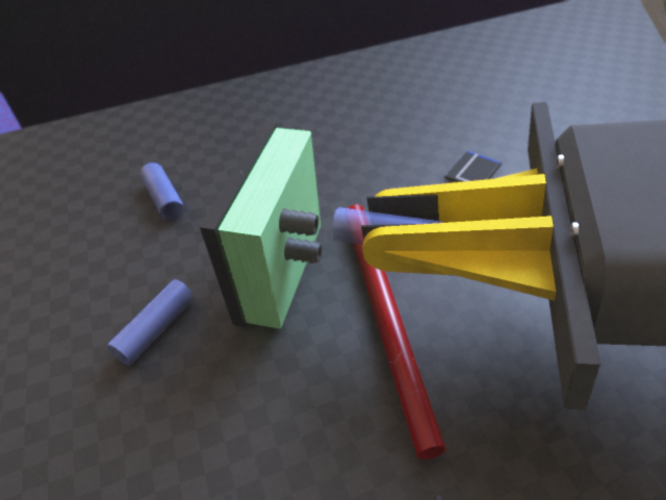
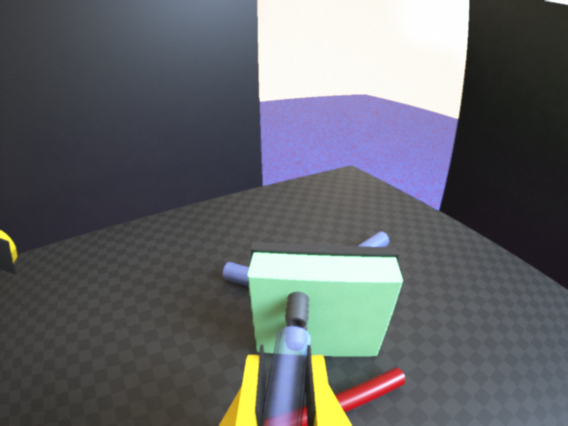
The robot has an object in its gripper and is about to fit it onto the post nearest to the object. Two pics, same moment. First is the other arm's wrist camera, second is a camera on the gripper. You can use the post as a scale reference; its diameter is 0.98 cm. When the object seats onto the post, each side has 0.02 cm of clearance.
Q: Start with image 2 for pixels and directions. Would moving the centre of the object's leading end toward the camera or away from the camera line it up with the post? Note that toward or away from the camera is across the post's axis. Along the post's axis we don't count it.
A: Away

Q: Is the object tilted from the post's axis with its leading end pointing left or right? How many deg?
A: 2° right

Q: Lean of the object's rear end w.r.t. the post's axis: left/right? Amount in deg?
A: 2° left

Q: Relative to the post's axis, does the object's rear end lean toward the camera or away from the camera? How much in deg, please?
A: 1° toward

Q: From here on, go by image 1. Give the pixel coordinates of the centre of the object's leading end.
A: (336, 223)

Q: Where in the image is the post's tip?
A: (316, 224)

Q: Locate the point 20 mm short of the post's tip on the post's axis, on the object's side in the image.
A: (366, 231)

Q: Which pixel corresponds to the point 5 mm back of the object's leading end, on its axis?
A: (349, 225)

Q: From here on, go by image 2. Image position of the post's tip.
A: (296, 323)

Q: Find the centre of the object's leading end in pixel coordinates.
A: (293, 336)

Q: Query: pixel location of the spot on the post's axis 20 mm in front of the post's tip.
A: (292, 365)

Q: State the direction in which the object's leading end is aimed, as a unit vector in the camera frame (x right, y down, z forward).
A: [0.12, -0.47, 0.87]

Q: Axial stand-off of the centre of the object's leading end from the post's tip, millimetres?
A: 8.5 mm

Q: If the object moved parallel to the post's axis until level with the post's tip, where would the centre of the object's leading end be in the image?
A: (294, 319)

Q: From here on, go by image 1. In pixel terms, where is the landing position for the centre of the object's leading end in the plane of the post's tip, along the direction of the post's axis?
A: (315, 221)

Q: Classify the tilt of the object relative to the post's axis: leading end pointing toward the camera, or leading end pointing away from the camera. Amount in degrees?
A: 3° away
